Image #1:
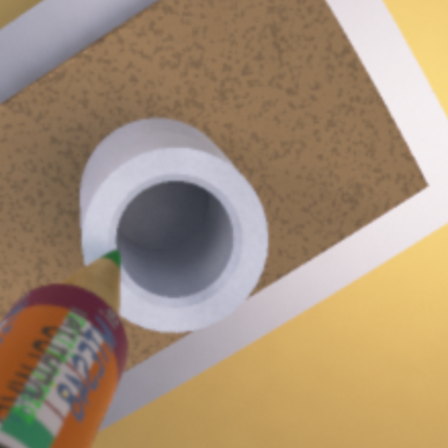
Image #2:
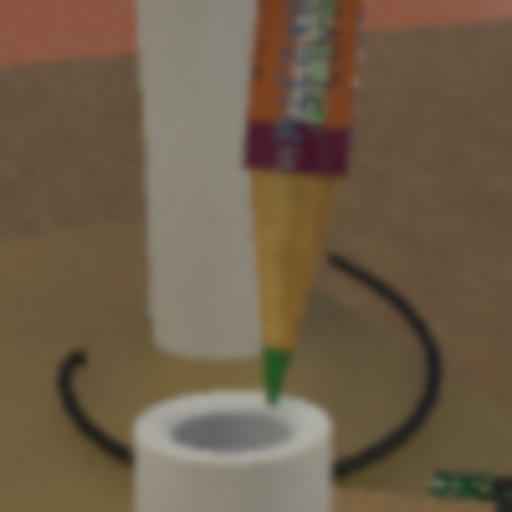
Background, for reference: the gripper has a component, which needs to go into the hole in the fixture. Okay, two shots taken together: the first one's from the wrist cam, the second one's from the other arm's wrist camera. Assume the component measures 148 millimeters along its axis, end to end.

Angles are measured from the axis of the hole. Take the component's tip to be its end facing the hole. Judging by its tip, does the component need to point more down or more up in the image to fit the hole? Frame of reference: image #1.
down

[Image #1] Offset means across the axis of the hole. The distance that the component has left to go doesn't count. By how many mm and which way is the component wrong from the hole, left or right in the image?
10.7 mm left

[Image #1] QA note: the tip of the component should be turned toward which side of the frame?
Left

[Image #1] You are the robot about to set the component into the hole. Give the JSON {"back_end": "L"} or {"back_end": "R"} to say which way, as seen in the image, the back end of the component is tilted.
{"back_end": "L"}

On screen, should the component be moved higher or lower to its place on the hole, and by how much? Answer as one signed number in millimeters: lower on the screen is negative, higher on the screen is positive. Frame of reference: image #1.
+2.9 mm

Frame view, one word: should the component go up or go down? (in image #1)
up
